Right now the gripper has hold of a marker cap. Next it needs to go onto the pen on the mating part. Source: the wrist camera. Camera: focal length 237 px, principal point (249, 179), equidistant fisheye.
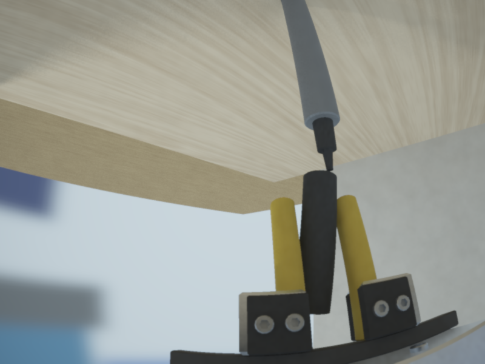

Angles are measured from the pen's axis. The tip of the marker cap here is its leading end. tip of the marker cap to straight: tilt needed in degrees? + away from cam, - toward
-7°
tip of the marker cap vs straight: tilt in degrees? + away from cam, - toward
+7°
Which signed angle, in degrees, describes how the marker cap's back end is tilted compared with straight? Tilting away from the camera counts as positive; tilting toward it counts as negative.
-7°
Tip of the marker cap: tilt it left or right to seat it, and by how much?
Left by 6°
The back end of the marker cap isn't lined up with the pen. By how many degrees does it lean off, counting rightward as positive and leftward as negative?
-6°
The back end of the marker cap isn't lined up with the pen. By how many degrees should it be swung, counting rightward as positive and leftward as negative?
+6°
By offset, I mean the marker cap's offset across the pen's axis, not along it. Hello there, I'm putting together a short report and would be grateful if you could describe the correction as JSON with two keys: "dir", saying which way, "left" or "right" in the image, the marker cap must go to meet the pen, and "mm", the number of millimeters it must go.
{"dir": "right", "mm": 4.1}
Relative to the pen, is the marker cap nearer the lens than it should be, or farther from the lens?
Farther
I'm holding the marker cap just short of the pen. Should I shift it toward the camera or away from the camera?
I should shift it toward the camera.
